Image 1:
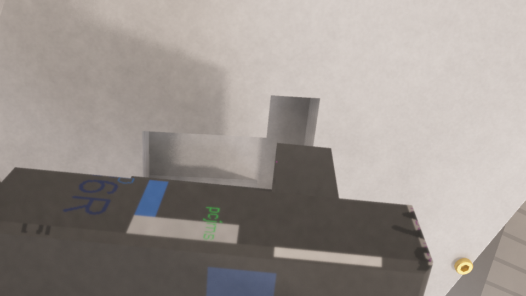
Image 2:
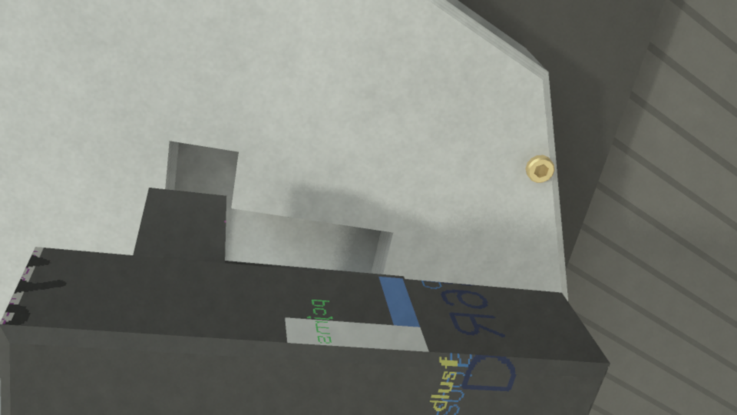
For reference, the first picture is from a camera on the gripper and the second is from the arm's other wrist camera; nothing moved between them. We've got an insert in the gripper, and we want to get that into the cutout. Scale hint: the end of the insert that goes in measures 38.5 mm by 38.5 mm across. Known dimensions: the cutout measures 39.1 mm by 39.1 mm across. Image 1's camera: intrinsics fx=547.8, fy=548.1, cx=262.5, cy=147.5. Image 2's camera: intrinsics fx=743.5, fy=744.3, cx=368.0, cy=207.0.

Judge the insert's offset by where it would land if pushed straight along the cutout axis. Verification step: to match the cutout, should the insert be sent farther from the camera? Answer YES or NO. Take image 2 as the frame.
YES

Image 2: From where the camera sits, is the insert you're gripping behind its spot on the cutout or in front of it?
In front

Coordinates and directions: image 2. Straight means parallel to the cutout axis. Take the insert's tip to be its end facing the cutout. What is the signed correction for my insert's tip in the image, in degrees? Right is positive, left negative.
6°
